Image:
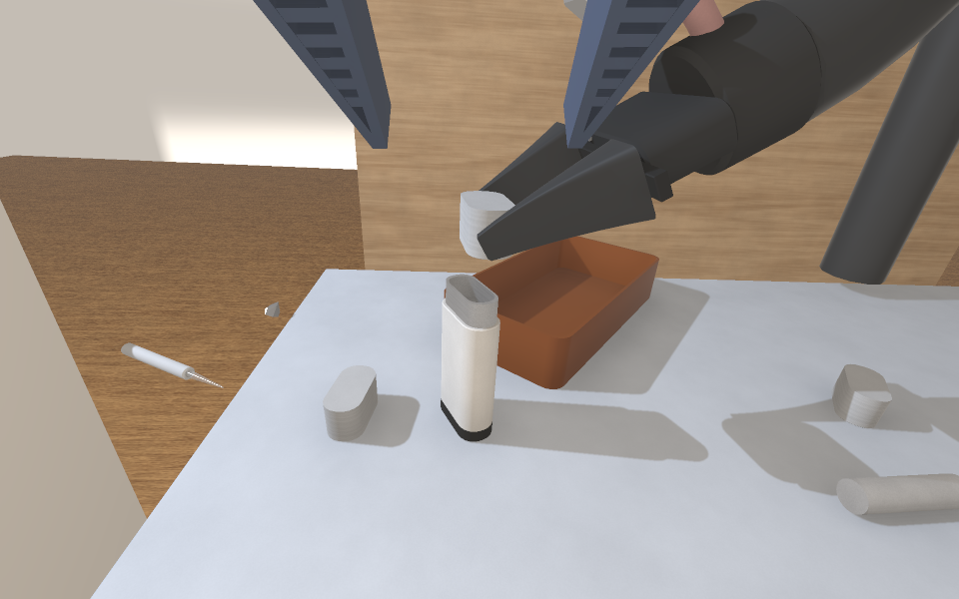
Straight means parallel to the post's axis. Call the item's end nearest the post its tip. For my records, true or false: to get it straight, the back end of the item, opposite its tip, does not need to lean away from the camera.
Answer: True

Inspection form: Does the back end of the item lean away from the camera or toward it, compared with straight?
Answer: The back end leans 2° away from the camera.

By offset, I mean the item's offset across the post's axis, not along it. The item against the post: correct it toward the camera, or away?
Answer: away

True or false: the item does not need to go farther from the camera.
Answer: False

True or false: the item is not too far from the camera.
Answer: True

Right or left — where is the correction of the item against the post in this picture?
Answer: Left
